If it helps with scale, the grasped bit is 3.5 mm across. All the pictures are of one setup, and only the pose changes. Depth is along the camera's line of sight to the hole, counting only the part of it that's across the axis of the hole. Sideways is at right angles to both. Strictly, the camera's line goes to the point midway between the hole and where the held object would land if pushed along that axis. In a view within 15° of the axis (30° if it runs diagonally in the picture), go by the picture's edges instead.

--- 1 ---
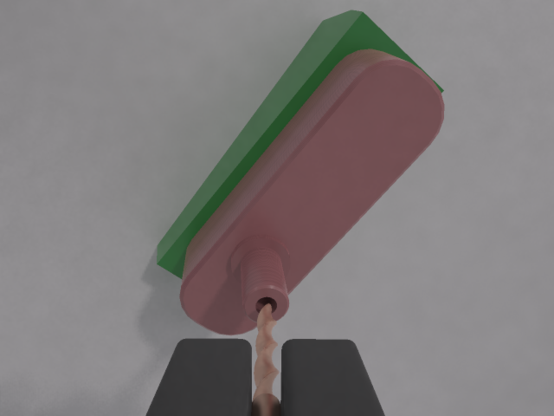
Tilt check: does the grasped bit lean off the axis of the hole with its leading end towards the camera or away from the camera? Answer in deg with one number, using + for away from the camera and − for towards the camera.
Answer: 16
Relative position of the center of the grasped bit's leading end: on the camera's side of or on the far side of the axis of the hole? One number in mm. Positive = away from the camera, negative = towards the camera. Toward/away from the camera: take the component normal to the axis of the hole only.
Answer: -0.1
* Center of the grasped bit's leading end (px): (267, 312)
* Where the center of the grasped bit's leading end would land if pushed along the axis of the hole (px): (266, 305)

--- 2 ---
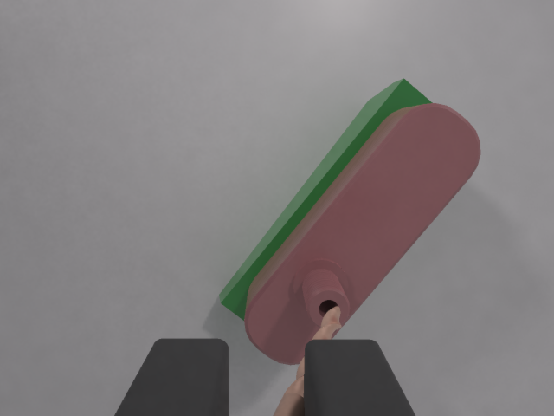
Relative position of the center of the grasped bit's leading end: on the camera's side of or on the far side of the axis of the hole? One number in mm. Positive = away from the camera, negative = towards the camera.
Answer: -2.8
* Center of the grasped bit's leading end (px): (335, 315)
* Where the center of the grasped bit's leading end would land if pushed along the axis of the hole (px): (328, 295)

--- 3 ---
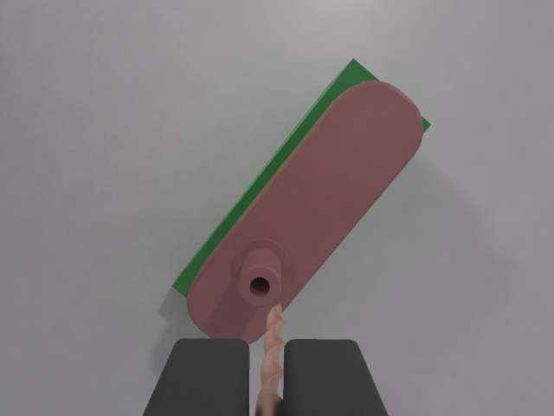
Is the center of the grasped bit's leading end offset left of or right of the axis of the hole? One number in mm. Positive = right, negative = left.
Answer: 3.5
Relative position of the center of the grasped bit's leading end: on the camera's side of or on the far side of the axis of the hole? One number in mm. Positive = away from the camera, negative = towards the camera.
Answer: 1.8
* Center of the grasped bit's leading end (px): (277, 312)
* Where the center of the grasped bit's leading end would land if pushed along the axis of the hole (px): (277, 296)

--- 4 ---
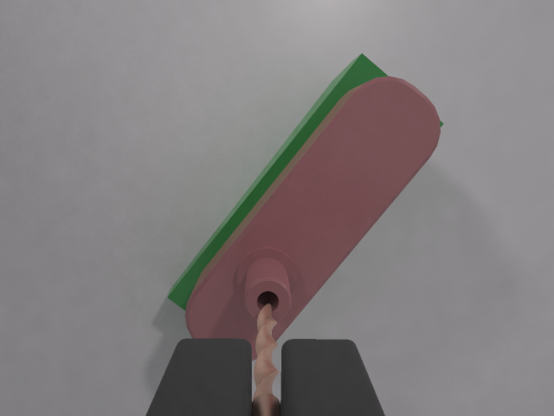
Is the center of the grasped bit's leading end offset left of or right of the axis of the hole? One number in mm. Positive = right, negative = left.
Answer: -0.2
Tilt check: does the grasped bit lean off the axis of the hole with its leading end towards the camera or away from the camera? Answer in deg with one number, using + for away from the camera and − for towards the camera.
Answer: 0
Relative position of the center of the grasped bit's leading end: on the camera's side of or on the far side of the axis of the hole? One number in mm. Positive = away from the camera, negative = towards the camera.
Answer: 1.8
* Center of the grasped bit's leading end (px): (267, 312)
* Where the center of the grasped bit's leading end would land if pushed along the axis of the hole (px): (267, 311)

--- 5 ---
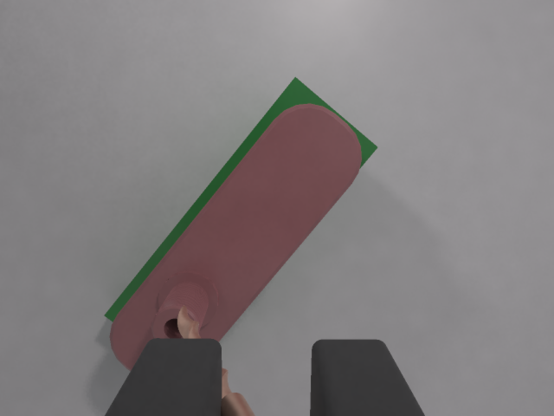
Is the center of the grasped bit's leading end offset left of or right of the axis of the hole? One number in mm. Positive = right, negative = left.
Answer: 0.2
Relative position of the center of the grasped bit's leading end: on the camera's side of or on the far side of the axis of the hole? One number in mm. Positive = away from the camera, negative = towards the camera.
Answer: -4.3
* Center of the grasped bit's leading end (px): (182, 315)
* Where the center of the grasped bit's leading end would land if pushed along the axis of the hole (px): (185, 309)

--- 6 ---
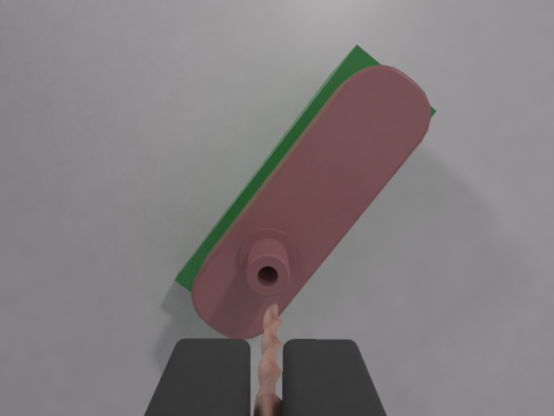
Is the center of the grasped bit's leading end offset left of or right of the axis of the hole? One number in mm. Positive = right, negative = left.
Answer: 1.0
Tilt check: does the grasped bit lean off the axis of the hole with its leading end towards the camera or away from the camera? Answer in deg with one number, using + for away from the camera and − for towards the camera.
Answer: 0
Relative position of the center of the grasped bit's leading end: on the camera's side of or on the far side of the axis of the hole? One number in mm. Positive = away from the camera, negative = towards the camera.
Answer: 4.6
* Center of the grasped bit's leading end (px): (273, 312)
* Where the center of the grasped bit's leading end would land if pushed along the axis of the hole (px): (273, 299)

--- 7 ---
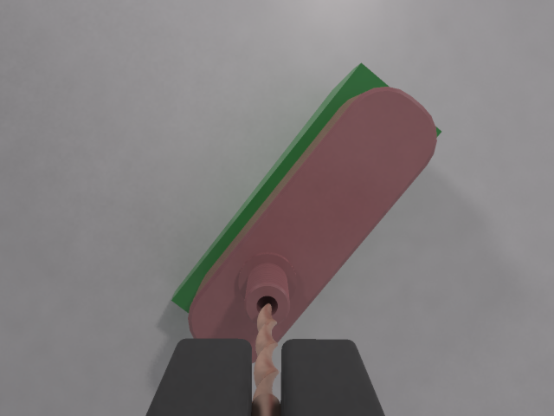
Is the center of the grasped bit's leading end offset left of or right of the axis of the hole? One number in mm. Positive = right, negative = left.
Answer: 0.0
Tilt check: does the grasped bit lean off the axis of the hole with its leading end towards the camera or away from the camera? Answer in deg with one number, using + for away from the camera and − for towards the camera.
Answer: 0
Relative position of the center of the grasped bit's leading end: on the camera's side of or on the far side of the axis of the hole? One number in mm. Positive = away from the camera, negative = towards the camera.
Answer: 0.0
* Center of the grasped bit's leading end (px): (267, 312)
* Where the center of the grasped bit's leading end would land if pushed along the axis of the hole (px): (267, 306)

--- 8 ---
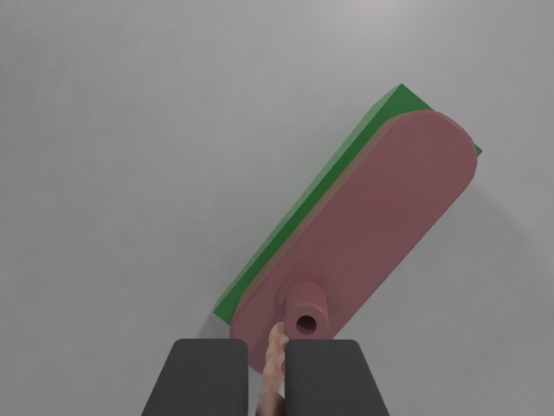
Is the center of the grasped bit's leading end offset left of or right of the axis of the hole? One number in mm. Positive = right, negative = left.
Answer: -4.9
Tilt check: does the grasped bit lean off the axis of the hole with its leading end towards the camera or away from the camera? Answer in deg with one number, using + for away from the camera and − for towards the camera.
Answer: 6
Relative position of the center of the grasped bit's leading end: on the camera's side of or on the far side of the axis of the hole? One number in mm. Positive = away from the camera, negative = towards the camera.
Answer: -1.0
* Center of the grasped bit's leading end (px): (279, 330)
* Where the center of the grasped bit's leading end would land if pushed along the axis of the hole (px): (281, 318)
